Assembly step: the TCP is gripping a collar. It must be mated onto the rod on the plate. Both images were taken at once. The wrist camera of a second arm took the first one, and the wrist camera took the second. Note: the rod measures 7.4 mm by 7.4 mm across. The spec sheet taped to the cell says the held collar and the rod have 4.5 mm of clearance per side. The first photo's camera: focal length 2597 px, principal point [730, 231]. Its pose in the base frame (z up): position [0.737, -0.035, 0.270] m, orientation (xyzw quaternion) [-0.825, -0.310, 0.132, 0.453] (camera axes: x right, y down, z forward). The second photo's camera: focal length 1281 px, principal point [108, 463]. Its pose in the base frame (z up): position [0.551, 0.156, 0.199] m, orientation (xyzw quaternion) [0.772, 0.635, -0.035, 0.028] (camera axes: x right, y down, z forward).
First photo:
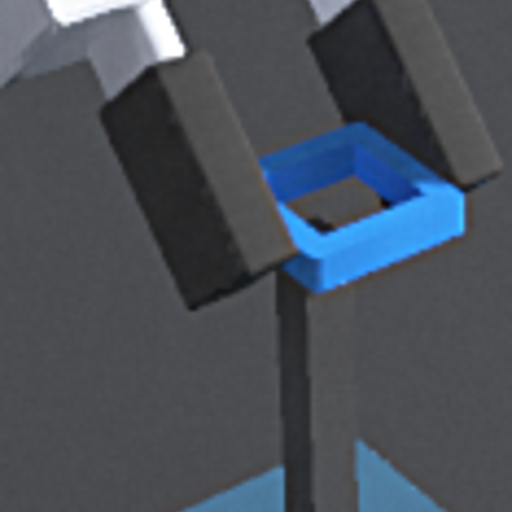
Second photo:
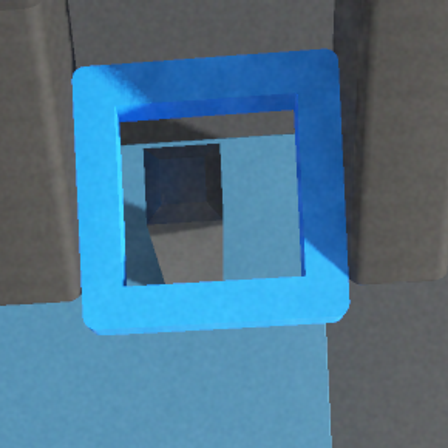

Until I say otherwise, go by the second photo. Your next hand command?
It's lined up and straight, so guide it straight on.
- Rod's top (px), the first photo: [312, 229]
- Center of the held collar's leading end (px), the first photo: [339, 222]
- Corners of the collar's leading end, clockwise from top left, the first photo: [211, 212], [360, 154], [467, 232], [316, 296]
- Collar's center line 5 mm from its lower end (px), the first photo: [338, 190]
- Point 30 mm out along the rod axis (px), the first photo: [306, 30]
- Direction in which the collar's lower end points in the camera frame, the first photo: [-0.06, 0.83, 0.56]
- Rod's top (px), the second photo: [182, 180]
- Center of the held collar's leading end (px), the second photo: [210, 202]
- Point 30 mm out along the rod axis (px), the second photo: [169, 88]
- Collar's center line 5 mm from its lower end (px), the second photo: [209, 191]
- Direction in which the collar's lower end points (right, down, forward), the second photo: [0.09, 0.00, 1.00]
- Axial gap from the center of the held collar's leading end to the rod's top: 1.4 mm
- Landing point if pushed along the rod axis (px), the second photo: [210, 205]
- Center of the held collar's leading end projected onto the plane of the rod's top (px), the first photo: [339, 231]
